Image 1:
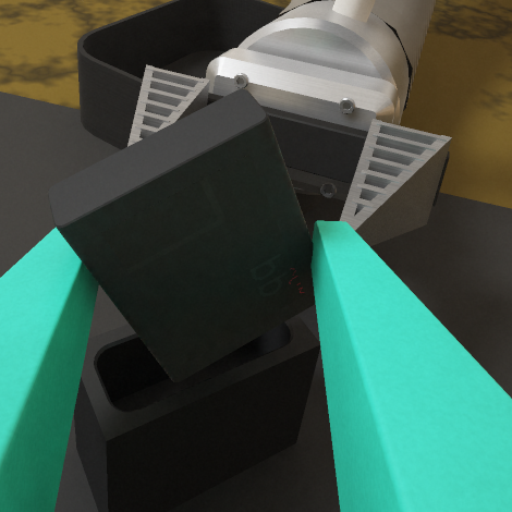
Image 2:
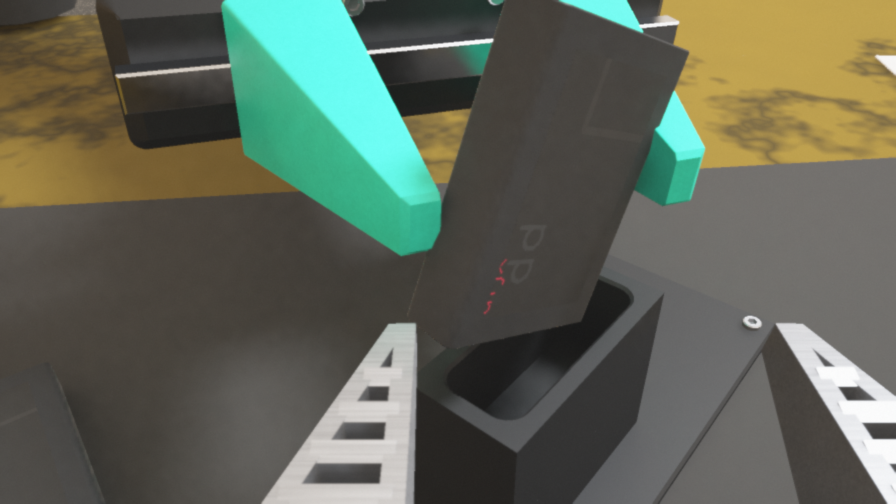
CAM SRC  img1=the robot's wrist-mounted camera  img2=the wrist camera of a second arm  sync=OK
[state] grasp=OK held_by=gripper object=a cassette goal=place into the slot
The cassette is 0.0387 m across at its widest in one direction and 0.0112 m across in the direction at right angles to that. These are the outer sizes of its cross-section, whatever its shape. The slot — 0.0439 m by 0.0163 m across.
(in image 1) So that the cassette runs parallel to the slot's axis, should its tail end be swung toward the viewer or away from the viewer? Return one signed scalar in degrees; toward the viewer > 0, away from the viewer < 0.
-11
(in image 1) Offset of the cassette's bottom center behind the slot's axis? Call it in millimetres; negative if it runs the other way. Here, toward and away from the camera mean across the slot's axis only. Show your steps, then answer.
Image 1: bottom at (244, 319), slot at (197, 345)
Image 2: bottom at (501, 319), slot at (544, 333)
Let g be the gap along the axis, d the offset away from image 1's camera, and s the offset to the right in image 1
s ≈ 9.7 mm
In image 1 it looks 6.0 mm out along the axis: 0.62 g + 0.79 d - 0.04 s = 6.0
In image 2 it looks 1.8 mm out along the axis: 0.74 g - 0.61 d - 0.29 s = 1.8
Solving: g = 7.8 mm, d = 1.9 mm
So: 1.9
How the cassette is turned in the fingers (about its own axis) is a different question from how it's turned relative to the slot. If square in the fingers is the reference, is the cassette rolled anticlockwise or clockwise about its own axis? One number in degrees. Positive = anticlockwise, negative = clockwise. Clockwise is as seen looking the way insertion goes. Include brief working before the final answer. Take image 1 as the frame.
Across its bottom, its midline runs from (166, 364) to (320, 276)
Square in the fingers, that would run from (162, 333) to (331, 305)
So it's rolled about 23° anticlockwise
So: 23
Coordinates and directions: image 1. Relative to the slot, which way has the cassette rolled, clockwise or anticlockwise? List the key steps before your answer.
Across its bottom, its midline runs from (166, 364) to (320, 276)
Matched to the slot, that would run from (170, 373) to (314, 269)
So it's rolled about 7° clockwise
So: Clockwise
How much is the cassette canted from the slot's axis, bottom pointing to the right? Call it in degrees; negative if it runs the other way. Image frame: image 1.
21
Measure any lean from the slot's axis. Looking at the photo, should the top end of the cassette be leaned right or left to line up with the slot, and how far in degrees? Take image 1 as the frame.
Right, 21°
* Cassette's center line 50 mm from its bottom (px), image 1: (161, 164)
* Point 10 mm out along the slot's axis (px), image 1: (200, 314)
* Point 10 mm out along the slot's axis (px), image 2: (548, 293)
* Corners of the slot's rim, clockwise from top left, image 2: (436, 379), (569, 263), (638, 294), (511, 425)
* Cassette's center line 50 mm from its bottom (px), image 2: (602, 39)
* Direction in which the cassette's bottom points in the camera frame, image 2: [-0.29, 0.90, 0.32]
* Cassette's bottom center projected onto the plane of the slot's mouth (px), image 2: (499, 351)
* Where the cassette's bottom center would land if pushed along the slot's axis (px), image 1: (241, 343)
